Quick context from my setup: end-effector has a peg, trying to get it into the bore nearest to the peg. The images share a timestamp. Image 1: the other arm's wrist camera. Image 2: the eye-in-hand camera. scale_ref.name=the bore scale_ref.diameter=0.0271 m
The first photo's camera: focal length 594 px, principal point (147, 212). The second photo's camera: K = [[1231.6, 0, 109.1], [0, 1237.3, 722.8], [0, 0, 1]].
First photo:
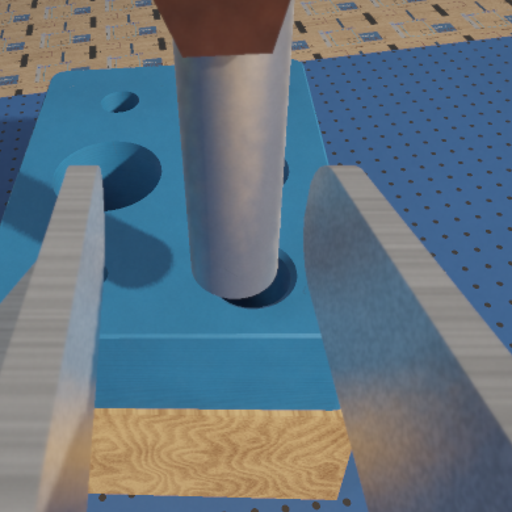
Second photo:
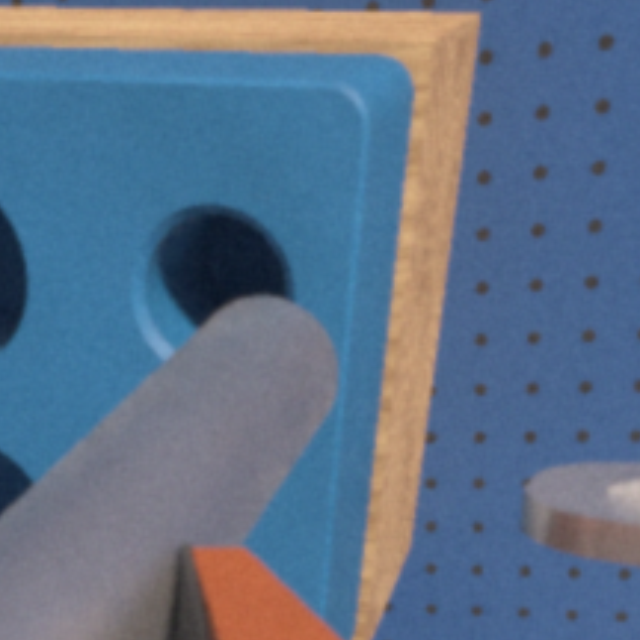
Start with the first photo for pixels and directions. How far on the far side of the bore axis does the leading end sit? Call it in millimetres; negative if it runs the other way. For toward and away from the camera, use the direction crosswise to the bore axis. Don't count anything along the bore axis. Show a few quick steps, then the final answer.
The first photo: leading end at (233, 265), bore at (249, 272)
The second photo: leading end at (263, 373), bore at (211, 295)
Let g be the gap along the axis, d the offset away from the first photo's camera, and s the offset to the right in the first photo
s ≈ -5.1 mm
In the first photo it looks 1.9 mm out along the axis: 0.66 g + 0.75 d + 0.01 s = 1.9
In the second photo it looks 15.3 mm across the axis (down is positive): -0.71 d - 0.7 s = 15.3
Solving: g = 21.7 mm, d = -16.5 mm
=> -16.5

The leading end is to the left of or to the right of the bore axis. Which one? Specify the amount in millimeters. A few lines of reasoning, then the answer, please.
Leading end at (233, 265), bore at (249, 272)
Gap along the axis ≈ 21.7 mm
Pushed straight in, it lands at (233, 310)
Its miss has a component of 15.6 px left
Scale that way ≈ 3.08 px/mm
Offset = 15.6 / 3.08 = 5.1 mm
=> 5.1 mm left

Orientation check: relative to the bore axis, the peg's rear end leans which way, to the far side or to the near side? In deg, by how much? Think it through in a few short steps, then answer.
If it were straight, the peg would be seen about 42° from end-on
It's seen about 42° from end-on
Its rear end leans 42 - 42 = 0°
=> 0°
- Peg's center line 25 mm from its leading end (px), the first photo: (233, 202)
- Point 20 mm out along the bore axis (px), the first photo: (251, 230)
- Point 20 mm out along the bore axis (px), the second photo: (176, 324)
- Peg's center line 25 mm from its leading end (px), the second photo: (220, 424)
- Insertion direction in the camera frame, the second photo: [0.36, -0.52, 0.78]
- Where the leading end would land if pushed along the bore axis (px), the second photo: (295, 337)

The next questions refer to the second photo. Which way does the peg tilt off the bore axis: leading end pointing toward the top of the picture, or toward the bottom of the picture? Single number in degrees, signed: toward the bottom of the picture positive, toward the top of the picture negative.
-1
